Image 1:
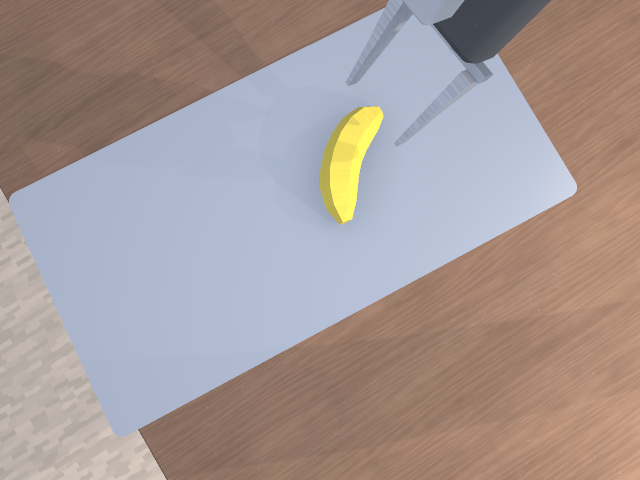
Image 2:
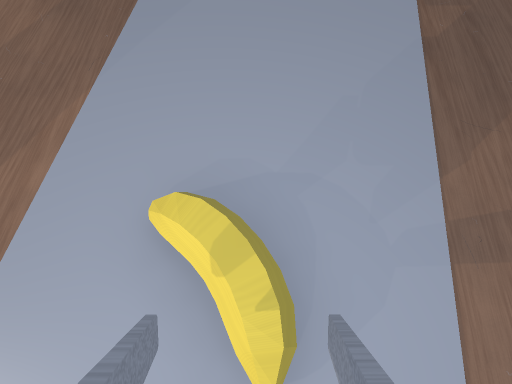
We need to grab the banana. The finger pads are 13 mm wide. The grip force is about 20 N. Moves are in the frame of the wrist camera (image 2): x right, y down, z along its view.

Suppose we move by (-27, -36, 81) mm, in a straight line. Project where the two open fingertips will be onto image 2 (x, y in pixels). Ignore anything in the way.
(152, 213) and (252, 213)

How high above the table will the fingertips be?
-7 mm

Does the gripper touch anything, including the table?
Yes
